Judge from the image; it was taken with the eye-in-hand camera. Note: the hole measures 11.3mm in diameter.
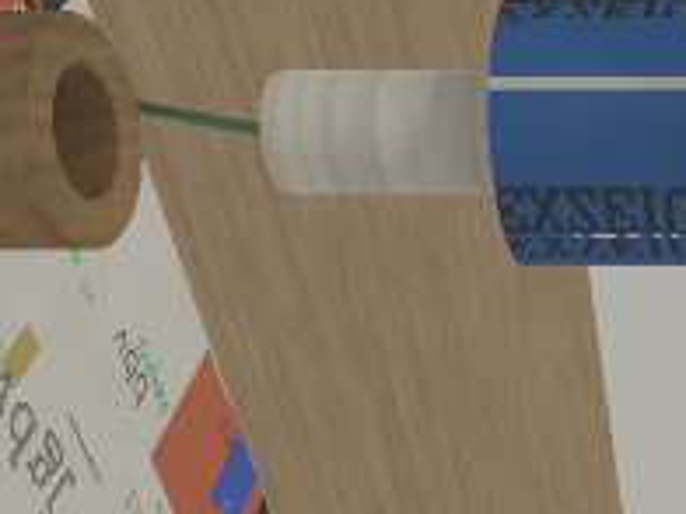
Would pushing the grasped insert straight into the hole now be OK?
Yes. It's lined up and straight, so slide it straight in.
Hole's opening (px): [89, 132]
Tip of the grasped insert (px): [283, 132]
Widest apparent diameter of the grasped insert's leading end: 119 px
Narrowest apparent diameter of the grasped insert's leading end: 43 px
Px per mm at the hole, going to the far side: 5.9
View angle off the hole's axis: 64 deg
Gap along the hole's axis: 16.4 mm
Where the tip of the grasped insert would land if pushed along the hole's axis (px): [89, 132]
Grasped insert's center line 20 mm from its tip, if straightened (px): [518, 132]
